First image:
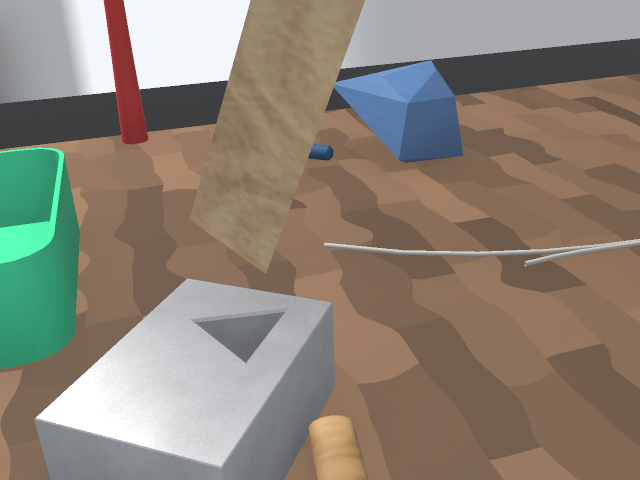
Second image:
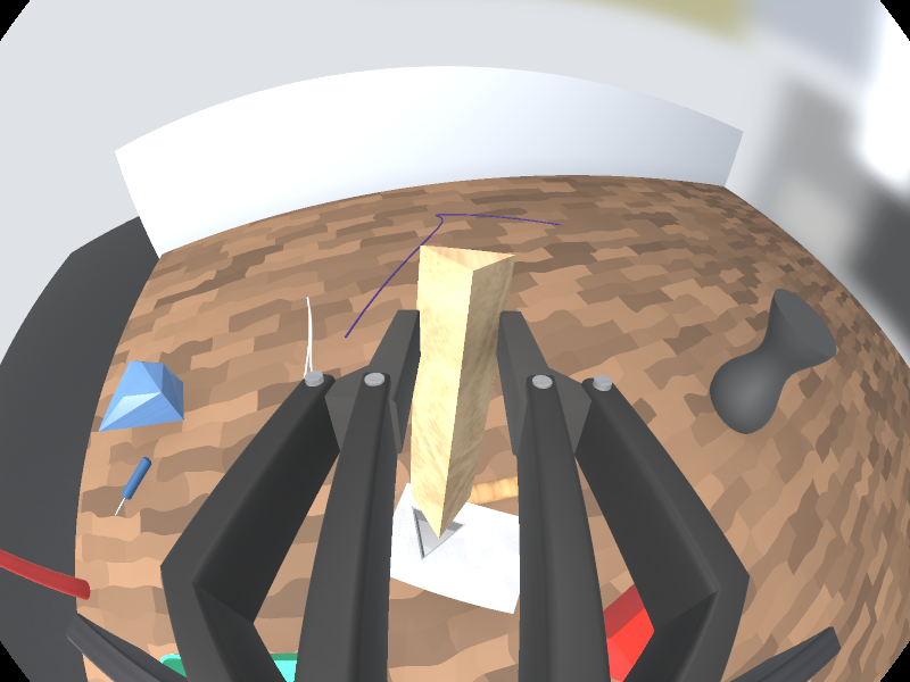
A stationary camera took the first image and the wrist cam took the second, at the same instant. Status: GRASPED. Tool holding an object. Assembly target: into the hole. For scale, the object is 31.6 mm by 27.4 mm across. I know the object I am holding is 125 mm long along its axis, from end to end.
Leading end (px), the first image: (245, 237)
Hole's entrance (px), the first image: (241, 328)
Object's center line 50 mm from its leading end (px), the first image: (293, 93)
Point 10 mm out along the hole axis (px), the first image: (239, 304)
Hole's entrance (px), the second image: (433, 529)
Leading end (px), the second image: (440, 508)
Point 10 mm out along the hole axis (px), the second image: (432, 526)
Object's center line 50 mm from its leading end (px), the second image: (448, 439)
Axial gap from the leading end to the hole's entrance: 37.3 mm
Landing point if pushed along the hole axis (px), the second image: (441, 522)
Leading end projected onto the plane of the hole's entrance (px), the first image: (253, 336)
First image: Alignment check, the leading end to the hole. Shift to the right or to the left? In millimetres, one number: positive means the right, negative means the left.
-3.8
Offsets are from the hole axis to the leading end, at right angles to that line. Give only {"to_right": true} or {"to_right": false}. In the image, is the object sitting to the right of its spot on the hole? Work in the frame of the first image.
{"to_right": true}
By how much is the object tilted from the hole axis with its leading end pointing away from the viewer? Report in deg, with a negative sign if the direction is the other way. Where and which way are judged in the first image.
9
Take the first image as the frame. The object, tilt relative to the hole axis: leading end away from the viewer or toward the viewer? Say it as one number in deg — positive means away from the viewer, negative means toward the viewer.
9
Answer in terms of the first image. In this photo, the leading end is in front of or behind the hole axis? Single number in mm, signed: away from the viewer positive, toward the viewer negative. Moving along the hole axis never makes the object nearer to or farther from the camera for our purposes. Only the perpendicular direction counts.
-5.5
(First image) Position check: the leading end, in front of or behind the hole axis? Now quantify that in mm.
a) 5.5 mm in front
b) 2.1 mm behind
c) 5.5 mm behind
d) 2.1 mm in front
a
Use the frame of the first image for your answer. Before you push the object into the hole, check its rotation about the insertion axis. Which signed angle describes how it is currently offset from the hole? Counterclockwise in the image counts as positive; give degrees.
+17°
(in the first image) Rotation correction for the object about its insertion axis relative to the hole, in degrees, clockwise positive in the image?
+17
